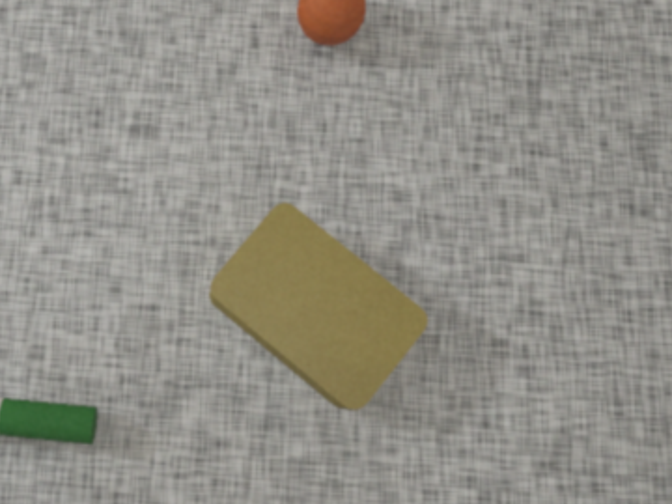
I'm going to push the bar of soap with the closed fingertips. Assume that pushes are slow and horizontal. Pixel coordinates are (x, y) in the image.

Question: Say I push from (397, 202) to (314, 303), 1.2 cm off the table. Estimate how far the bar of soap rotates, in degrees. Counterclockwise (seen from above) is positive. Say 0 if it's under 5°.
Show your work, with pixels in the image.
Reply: In the image, it goes mostly down.
The center of mass is at (314, 307).
The push's line passes through the center of mass.
Pushing down, through the center of mass, slides it with almost no turn.
Answer: 0
